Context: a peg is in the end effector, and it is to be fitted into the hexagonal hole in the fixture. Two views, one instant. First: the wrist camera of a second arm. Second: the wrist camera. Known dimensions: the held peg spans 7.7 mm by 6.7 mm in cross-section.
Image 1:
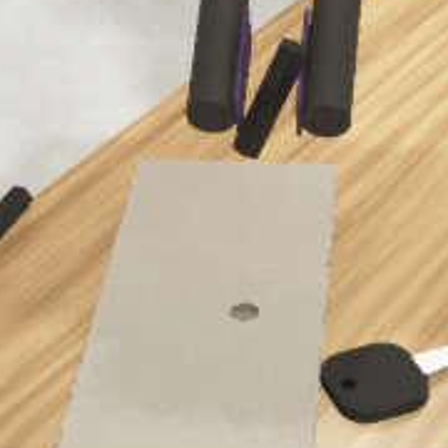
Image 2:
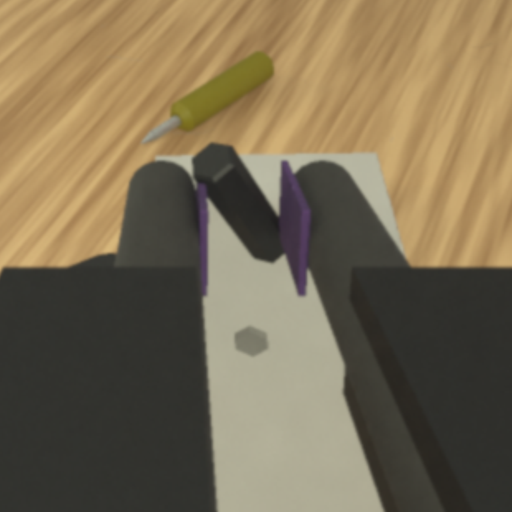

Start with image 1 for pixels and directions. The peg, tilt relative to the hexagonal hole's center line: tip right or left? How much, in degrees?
26° left

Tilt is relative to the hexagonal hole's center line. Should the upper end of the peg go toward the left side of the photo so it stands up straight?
Yes

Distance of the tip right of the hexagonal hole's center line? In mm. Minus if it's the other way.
0.7

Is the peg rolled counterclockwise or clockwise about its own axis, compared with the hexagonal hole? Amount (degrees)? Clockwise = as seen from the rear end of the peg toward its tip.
1° clockwise

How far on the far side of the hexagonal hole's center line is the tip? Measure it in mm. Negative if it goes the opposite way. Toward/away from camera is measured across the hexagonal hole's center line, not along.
8.9

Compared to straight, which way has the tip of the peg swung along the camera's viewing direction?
Toward the camera

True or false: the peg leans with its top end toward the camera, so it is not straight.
False
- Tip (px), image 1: [244, 151]
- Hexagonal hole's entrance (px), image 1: [244, 312]
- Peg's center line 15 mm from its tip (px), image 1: [272, 94]
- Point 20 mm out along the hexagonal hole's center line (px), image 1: [243, 246]
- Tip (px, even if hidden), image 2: [271, 245]
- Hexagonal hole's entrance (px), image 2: [251, 341]
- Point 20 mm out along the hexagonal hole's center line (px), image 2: [257, 281]
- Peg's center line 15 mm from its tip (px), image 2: [240, 202]
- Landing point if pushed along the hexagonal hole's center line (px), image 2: [256, 376]
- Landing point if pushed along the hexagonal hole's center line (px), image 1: [246, 290]
